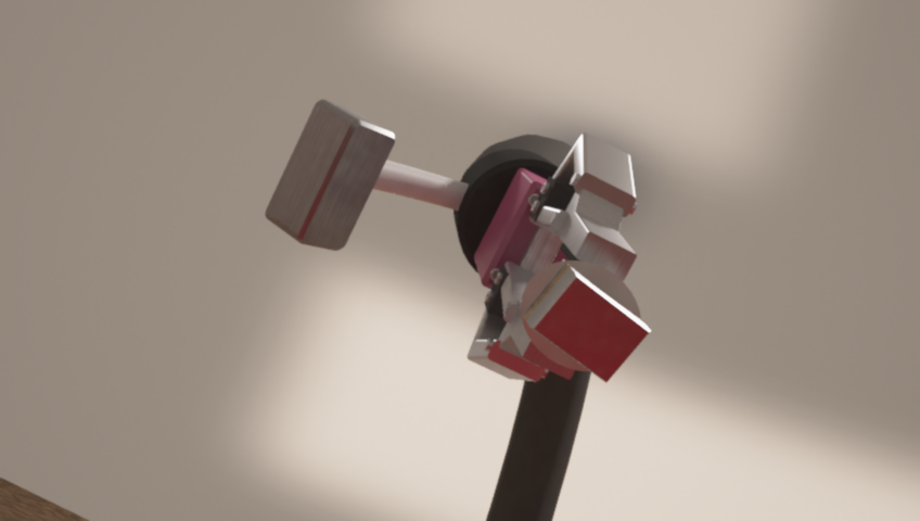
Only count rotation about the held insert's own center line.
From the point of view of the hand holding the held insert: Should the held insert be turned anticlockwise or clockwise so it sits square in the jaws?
Clockwise
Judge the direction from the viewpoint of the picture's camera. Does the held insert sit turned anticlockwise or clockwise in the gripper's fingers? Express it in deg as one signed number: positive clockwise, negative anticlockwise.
12
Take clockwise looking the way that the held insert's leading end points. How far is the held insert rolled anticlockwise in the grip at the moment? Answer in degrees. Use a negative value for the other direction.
12
